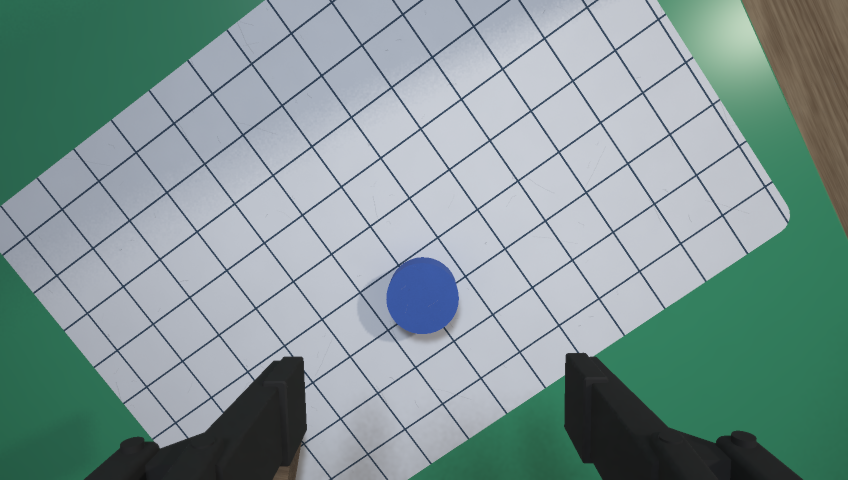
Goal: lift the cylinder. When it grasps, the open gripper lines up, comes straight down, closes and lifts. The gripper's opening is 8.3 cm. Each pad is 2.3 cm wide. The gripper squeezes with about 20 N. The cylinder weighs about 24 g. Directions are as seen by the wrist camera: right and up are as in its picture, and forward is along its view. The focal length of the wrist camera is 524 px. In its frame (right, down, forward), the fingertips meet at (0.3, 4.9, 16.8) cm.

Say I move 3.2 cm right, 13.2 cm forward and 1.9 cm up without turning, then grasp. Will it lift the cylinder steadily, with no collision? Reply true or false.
false
